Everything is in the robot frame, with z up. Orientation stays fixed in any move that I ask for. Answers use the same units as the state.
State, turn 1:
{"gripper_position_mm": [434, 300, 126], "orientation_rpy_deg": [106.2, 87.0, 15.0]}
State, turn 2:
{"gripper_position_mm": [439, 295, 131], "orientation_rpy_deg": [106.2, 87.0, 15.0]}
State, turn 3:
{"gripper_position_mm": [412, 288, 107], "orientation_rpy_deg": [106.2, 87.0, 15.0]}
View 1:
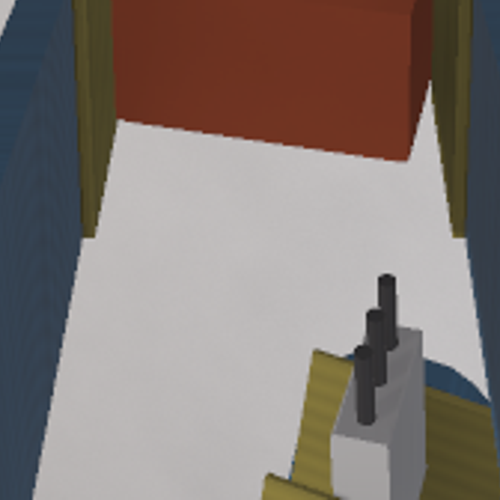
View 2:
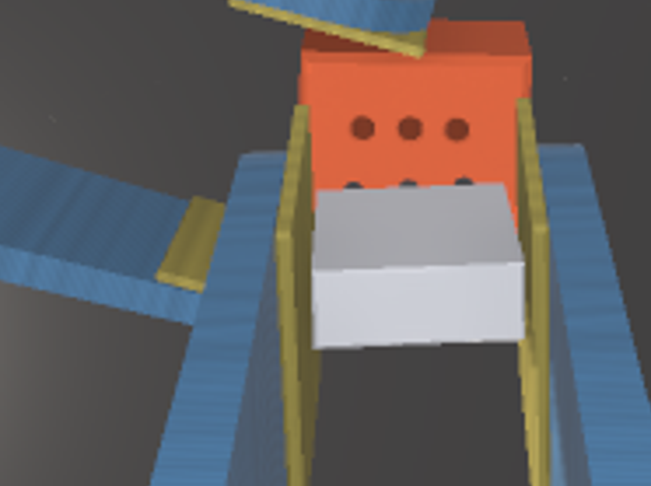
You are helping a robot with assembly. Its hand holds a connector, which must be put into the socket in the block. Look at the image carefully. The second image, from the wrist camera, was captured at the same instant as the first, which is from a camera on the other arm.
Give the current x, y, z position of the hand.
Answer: [412, 288, 107]
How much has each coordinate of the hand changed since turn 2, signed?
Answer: [-27, -7, -24]
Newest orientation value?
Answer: [106.2, 87.0, 15.0]
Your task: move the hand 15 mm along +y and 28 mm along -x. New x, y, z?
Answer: [384, 303, 107]
